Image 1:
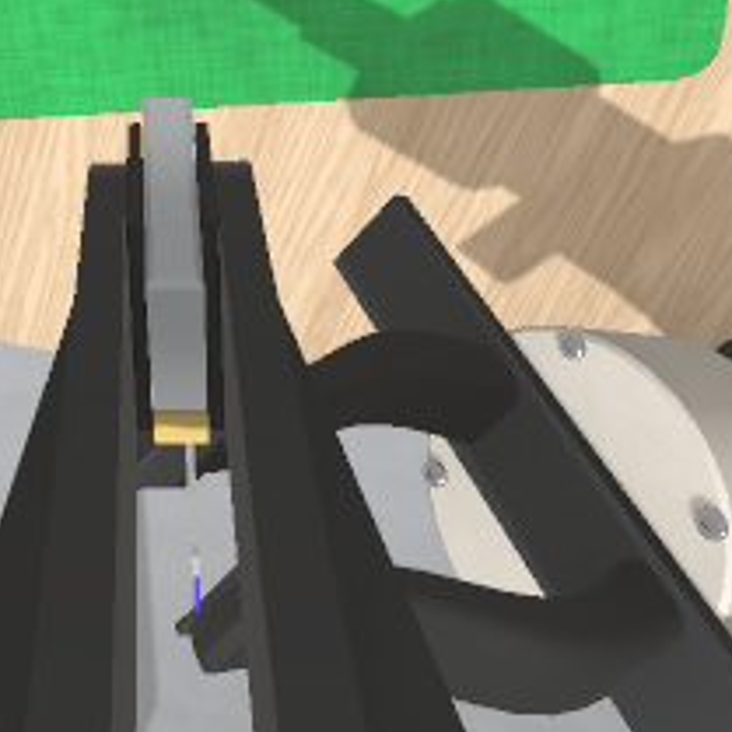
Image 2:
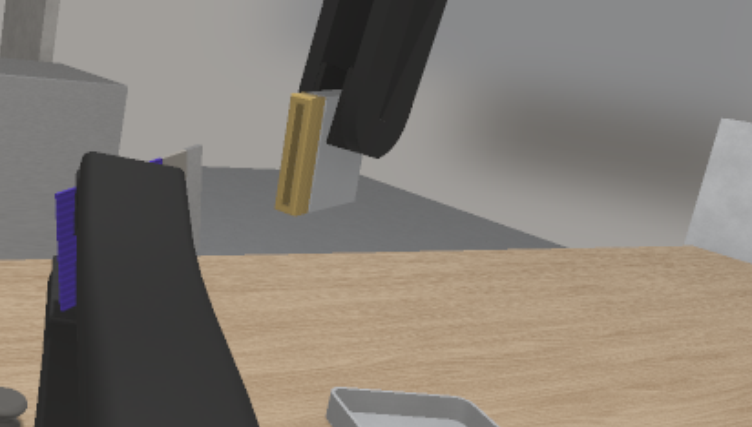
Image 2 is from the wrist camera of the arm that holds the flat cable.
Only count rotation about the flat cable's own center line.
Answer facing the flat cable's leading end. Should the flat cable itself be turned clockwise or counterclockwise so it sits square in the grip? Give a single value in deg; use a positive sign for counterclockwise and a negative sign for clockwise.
22.1
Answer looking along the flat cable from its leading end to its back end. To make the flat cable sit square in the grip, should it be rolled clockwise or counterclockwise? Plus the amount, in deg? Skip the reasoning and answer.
22.1 deg counterclockwise
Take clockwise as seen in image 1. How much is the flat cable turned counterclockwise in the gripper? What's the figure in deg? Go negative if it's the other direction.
-22.1
